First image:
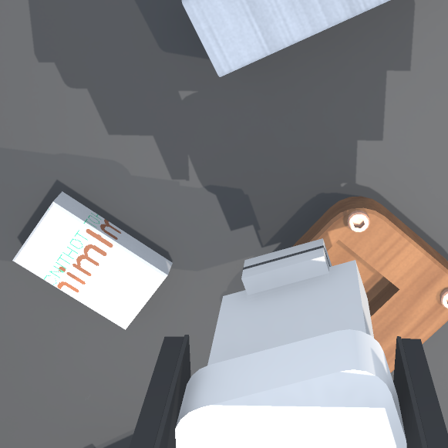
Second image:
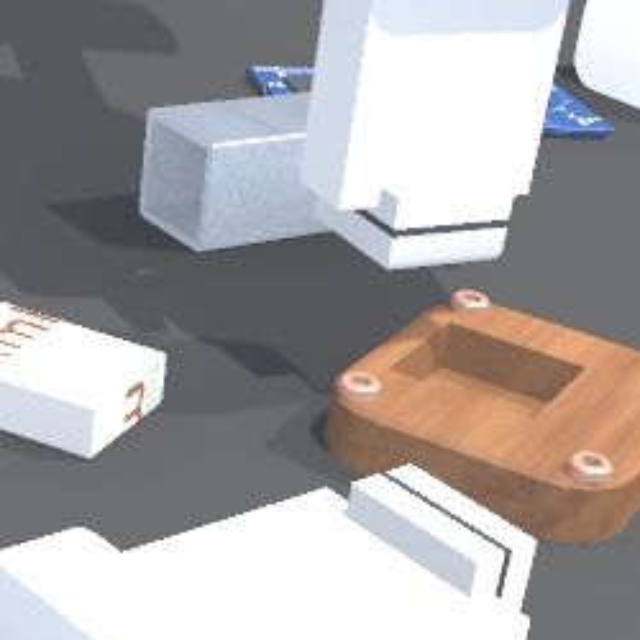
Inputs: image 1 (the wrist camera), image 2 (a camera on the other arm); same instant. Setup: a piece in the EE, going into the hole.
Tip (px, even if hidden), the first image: (295, 282)
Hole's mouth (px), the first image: (341, 292)
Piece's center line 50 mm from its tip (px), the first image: (292, 409)
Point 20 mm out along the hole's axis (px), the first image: (345, 331)
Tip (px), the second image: (406, 238)
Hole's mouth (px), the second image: (489, 368)
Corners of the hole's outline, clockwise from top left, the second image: (388, 369), (450, 322), (586, 367), (532, 418)
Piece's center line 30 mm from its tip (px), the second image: (442, 36)
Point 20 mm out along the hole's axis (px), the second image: (516, 243)
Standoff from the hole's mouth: 15.4 mm
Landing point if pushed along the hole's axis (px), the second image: (389, 333)
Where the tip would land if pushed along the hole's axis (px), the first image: (296, 255)
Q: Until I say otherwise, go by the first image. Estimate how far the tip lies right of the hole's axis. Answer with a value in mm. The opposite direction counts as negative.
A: -12.3
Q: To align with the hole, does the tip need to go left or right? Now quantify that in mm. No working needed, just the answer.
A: Right, 12.3 mm
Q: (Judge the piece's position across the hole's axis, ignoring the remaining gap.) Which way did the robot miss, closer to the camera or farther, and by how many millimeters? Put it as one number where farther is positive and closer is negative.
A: -12.4 mm
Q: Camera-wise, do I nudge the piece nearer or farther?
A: farther
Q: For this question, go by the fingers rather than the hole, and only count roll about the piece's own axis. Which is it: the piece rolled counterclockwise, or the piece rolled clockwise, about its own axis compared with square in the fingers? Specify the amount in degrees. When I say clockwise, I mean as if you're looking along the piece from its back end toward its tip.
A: Counterclockwise, 18.1°
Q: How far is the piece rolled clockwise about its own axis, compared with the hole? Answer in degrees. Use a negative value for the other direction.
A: +31.4
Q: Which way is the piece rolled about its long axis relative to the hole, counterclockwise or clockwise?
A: Clockwise
